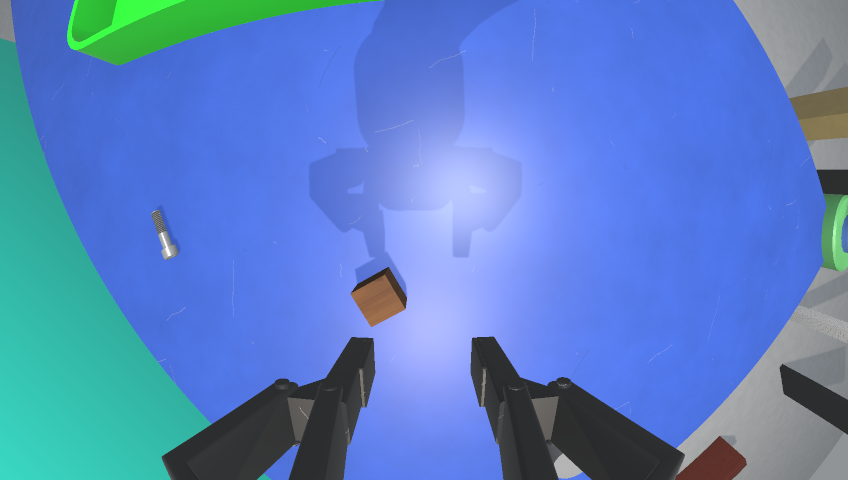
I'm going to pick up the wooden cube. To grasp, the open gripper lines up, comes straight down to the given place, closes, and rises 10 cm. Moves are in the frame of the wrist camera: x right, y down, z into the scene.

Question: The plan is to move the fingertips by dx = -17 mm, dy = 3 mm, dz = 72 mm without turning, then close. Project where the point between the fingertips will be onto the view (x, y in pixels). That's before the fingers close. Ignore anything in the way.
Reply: [396, 324]

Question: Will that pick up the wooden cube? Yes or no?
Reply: No

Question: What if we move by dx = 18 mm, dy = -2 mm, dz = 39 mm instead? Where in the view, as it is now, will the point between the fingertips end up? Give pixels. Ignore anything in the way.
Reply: [458, 328]

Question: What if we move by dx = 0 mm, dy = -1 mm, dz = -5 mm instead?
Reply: [423, 356]

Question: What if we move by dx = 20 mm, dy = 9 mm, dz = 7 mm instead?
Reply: [469, 369]

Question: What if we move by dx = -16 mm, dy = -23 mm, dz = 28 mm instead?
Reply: [389, 291]
